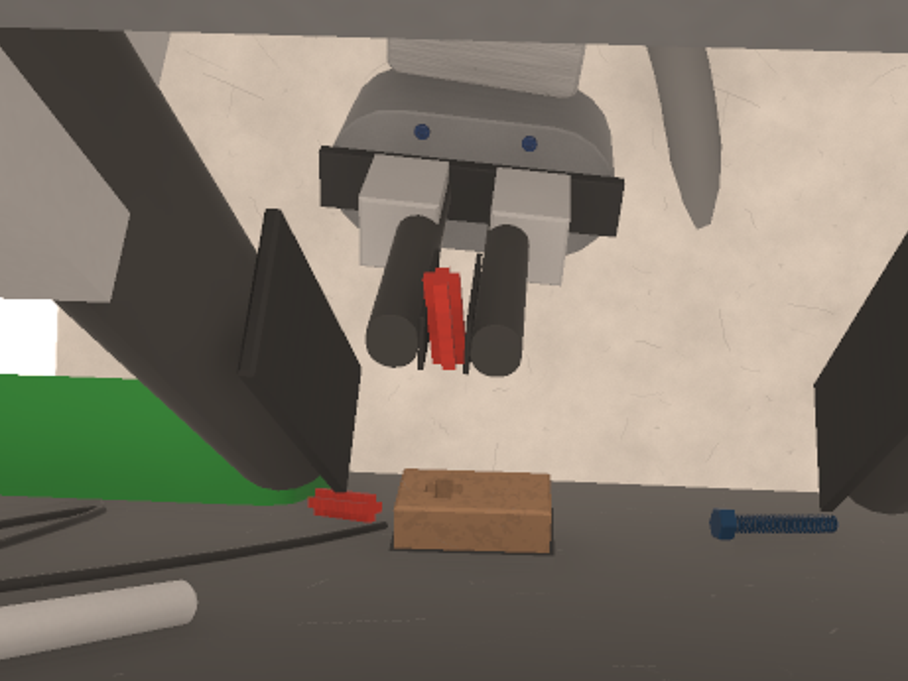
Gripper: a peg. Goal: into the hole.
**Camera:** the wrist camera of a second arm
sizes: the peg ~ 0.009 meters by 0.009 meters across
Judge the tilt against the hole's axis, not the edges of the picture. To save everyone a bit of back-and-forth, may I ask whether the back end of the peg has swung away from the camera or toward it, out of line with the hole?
Toward

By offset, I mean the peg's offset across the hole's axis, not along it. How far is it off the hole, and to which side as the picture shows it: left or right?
2 mm to the right

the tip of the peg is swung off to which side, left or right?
right

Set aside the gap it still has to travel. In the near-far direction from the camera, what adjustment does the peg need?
Move it nearer the camera.
